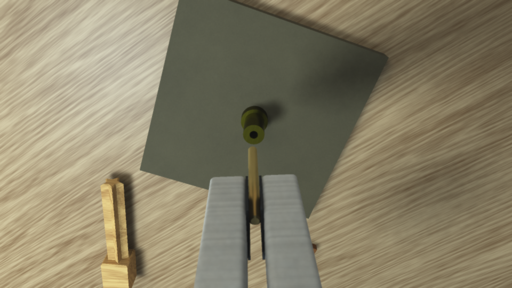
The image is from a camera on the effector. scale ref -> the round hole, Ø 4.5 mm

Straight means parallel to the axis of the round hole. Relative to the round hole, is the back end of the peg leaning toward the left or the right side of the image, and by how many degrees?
Toward the right side, 2.4 degrees
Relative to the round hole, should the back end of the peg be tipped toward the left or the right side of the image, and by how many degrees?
Toward the left side, 2.4 degrees
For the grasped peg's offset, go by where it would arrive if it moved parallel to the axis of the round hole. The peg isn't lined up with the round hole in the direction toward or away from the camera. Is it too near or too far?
Too near
